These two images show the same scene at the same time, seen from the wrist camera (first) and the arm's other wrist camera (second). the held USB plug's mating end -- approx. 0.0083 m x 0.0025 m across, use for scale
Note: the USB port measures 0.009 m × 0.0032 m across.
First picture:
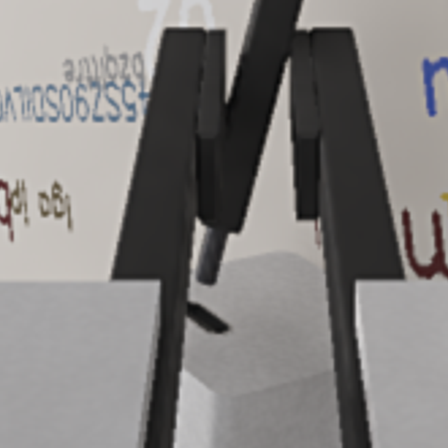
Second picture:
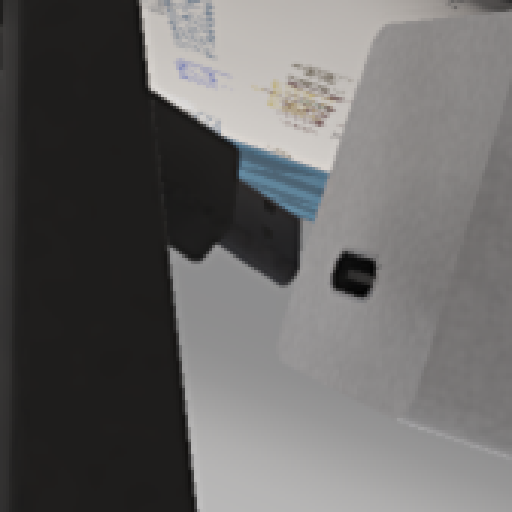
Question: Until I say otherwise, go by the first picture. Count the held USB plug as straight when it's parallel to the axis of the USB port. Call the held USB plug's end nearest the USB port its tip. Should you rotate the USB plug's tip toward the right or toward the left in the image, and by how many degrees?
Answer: Toward the right, 10.8°
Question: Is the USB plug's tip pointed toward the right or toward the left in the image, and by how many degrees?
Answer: Toward the left, 10.8°
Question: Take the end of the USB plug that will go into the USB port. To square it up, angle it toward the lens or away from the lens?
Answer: Away from the lens
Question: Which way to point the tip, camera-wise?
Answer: Away from the camera.
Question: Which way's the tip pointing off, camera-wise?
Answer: Toward the camera.
